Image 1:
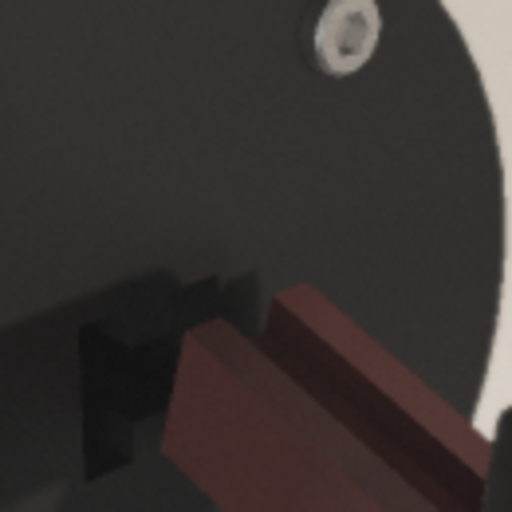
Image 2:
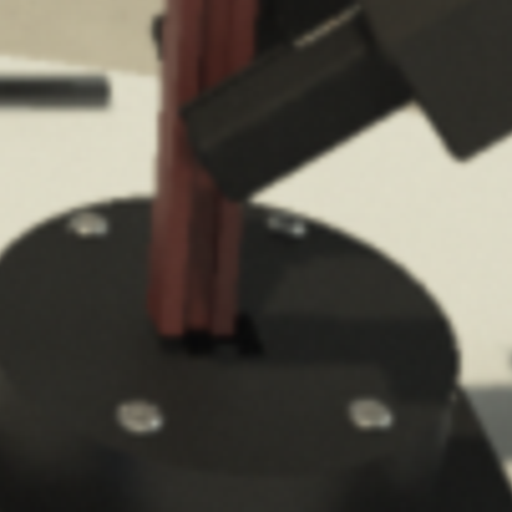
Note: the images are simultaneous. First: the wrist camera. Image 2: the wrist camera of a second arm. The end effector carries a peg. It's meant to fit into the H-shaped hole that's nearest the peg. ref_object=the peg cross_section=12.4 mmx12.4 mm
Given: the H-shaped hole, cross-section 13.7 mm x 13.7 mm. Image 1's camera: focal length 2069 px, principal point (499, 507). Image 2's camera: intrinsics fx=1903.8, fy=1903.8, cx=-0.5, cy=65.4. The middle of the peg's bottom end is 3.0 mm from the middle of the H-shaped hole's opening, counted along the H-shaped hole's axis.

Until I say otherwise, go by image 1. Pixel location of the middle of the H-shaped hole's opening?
(152, 377)
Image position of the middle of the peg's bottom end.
(233, 366)
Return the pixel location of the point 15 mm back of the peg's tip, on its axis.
(361, 481)
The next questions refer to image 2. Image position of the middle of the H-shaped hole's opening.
(219, 334)
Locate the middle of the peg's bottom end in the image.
(189, 321)
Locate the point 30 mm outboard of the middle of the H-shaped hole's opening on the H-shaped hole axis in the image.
(241, 186)
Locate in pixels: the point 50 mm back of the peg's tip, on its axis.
(207, 36)
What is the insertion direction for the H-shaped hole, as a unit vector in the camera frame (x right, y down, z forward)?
[-0.07, 0.88, 0.46]
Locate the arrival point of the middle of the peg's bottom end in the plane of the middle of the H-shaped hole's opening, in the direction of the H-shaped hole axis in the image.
(187, 335)
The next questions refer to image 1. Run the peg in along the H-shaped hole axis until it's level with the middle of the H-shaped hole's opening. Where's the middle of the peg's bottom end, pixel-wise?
(208, 351)
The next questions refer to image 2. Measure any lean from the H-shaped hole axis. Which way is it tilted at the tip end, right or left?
right
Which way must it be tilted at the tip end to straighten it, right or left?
left
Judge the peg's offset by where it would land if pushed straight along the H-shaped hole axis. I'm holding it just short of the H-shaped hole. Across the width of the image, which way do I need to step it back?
To the right.
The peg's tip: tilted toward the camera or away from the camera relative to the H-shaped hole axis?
Toward
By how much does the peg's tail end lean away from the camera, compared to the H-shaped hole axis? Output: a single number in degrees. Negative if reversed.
14
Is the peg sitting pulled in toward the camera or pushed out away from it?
Pulled in toward the camera, 1.8 mm.
